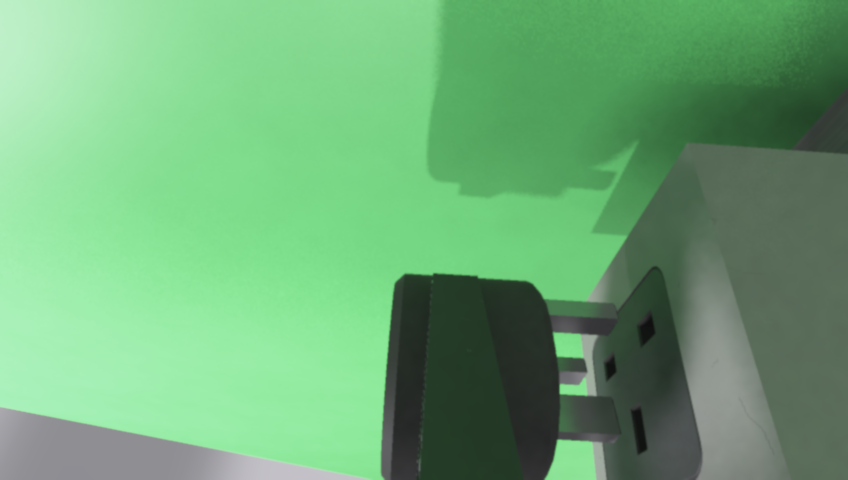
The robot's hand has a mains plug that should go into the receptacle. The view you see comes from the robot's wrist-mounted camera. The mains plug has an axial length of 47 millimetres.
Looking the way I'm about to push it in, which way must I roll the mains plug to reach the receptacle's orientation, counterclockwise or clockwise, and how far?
Clockwise, 10°.

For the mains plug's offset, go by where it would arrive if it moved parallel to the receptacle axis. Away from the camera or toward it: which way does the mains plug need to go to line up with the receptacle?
toward

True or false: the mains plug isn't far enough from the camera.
False

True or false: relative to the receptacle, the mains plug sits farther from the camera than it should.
True

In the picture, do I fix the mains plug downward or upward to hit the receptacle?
Fix it downward in the picture.

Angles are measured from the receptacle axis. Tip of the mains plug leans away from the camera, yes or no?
Yes
